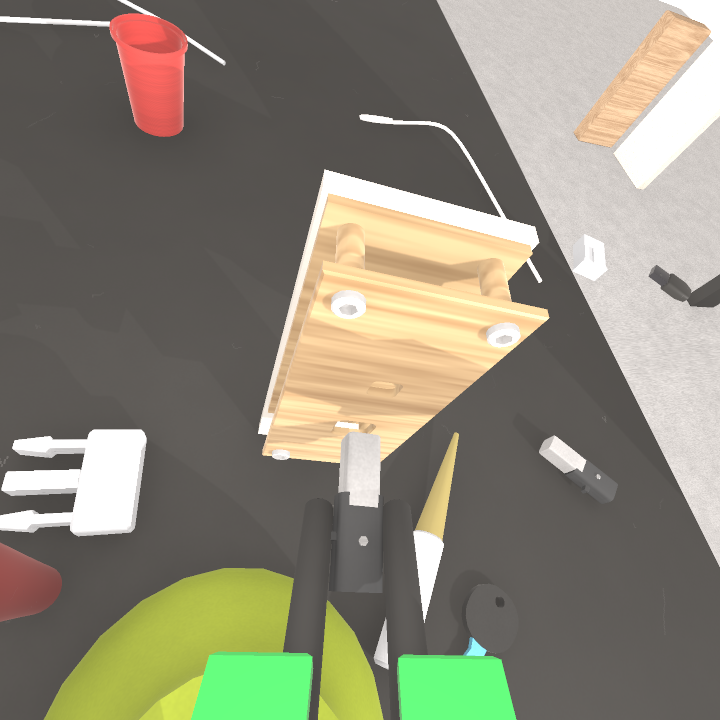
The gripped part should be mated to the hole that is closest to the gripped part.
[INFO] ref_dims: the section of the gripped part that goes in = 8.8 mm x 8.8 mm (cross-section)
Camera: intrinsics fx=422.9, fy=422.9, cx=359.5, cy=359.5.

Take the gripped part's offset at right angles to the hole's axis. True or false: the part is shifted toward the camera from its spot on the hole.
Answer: True
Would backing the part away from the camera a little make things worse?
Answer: No
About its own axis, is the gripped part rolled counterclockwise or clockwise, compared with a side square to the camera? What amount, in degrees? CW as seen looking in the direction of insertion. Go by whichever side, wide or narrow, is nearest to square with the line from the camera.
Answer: clockwise, 18°
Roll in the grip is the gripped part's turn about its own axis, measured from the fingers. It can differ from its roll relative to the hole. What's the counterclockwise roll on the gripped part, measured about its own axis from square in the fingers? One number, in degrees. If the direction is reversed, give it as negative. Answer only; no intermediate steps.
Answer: -18
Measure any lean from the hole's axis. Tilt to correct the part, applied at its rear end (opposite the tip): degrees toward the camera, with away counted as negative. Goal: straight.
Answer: 2°
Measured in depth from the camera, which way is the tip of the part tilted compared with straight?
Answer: Toward the camera
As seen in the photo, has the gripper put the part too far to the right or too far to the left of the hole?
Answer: It has put it too far to the right.
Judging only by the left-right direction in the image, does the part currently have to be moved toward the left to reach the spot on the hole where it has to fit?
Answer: Yes
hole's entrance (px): (352, 429)
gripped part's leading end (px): (360, 437)
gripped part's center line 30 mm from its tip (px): (356, 563)
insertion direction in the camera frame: [0.01, -0.86, 0.50]
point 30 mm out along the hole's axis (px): (350, 548)
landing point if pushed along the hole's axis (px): (360, 426)
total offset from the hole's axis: 0.28 cm
